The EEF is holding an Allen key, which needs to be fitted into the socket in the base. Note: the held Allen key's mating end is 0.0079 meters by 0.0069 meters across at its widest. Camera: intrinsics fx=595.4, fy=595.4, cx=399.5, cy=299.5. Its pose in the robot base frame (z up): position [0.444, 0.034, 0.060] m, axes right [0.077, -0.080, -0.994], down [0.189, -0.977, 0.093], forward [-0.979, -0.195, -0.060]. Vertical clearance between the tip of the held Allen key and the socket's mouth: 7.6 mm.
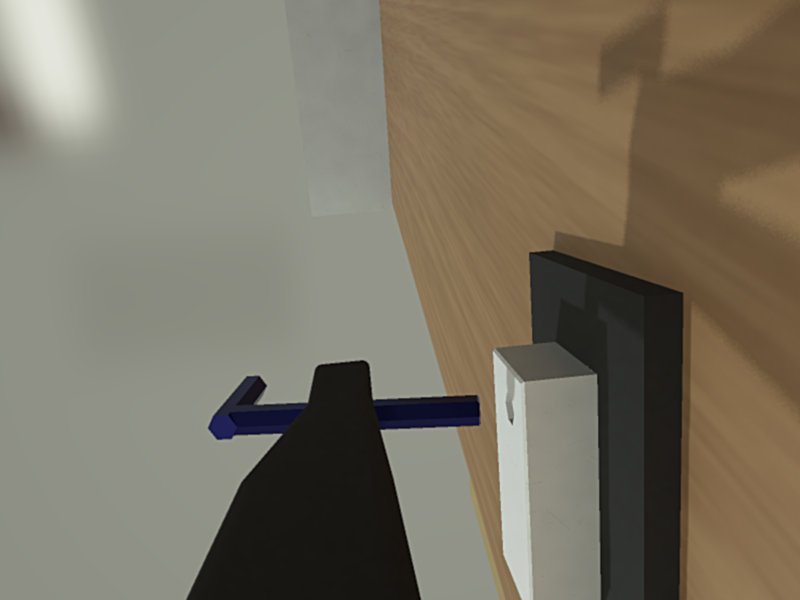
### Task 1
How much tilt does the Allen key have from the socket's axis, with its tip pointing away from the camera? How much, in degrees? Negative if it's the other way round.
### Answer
-8
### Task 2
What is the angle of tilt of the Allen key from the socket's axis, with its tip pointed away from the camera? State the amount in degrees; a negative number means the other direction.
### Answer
-8
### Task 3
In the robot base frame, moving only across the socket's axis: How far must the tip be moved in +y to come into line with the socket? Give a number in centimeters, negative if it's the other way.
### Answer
0.00
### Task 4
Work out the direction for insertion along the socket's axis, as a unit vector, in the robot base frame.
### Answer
[0.00, 0.00, -1.00]
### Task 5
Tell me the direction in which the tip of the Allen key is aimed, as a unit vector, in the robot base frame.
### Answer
[0.15, 0.00, -0.99]
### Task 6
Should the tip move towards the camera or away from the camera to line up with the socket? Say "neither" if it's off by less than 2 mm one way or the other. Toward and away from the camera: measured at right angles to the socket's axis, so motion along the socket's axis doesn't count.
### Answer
neither
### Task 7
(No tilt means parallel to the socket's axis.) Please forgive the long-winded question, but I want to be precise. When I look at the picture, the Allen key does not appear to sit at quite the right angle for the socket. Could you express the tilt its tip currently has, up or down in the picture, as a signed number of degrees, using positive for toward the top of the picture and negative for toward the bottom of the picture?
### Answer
-4°
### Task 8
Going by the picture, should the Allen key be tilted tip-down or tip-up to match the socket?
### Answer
tip-up
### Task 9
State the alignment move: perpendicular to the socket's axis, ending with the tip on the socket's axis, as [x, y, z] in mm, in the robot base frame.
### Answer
[1.0, 0.0, 0.0]
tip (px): (479, 410)
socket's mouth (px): (509, 408)
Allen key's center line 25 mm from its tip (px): (383, 414)
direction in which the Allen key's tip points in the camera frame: [0.99, -0.06, -0.09]
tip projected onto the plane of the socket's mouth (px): (508, 407)
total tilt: 9°
